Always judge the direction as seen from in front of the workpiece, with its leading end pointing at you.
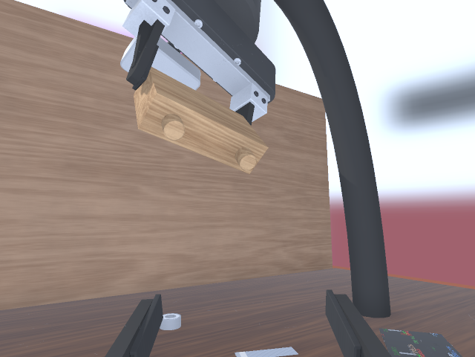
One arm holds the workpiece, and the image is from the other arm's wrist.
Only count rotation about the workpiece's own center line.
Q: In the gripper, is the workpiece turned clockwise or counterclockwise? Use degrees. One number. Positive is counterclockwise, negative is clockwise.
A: 10
